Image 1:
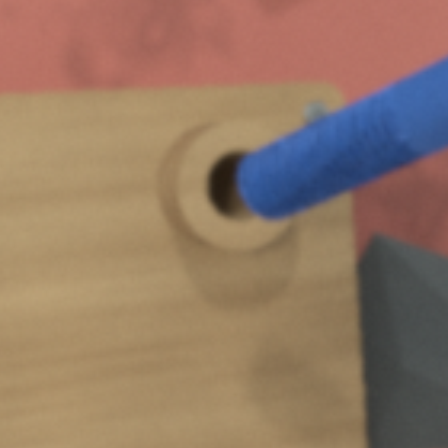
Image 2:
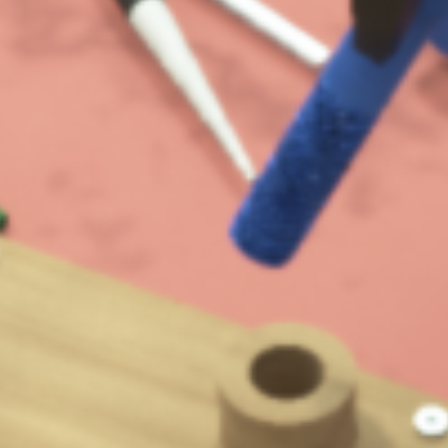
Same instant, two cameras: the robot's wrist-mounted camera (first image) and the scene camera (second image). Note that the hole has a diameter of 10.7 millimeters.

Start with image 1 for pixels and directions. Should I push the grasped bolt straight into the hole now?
No. Tilt the grasped bolt's tail end 19° down in the image and 21° toward the camera, pivoting on its tip. Move the grasped bolt 4 mm away from the camera. Then guide it straight in.
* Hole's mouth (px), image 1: (240, 185)
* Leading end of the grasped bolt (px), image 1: (266, 186)
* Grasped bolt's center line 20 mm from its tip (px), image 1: (369, 138)
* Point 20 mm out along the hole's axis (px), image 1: (288, 187)
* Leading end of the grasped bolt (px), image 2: (259, 244)
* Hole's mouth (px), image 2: (286, 372)
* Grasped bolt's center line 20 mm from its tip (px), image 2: (325, 137)
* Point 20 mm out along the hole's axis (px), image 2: (283, 265)
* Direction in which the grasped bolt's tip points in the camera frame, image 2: [-0.41, 0.79, 0.45]
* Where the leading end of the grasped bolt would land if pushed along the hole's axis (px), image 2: (263, 361)
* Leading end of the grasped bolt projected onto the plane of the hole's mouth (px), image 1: (215, 184)
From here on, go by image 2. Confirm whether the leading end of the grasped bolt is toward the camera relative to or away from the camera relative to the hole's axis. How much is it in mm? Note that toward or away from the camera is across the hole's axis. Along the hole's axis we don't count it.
2 mm away
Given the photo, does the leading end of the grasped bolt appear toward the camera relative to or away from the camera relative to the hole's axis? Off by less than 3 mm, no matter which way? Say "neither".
neither
